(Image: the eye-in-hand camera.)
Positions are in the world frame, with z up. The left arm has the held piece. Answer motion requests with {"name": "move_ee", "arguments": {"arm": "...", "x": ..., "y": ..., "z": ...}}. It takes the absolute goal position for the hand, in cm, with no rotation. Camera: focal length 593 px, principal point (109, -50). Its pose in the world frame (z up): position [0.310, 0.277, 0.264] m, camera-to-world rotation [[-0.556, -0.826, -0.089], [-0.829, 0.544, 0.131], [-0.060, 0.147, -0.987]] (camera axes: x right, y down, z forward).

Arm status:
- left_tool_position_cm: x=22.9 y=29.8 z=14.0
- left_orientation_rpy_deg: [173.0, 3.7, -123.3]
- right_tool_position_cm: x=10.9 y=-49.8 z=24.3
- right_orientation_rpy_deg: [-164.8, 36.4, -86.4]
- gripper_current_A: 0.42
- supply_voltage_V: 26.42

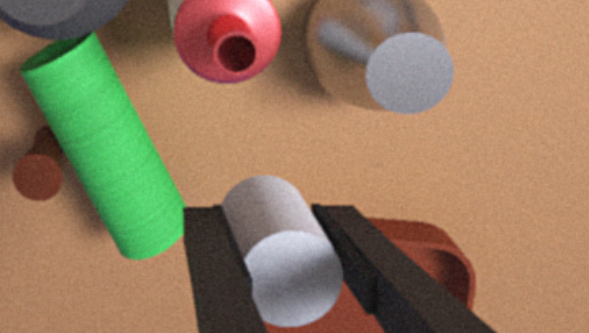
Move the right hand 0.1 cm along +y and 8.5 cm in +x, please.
{"name": "move_ee", "arguments": {"arm": "right", "x": 19.4, "y": -49.7, "z": 24.3}}
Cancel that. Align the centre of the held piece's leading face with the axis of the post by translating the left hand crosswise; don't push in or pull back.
{"name": "move_ee", "arguments": {"arm": "left", "x": 24.6, "y": 28.5, "z": 14.0}}
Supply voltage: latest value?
26.42 V
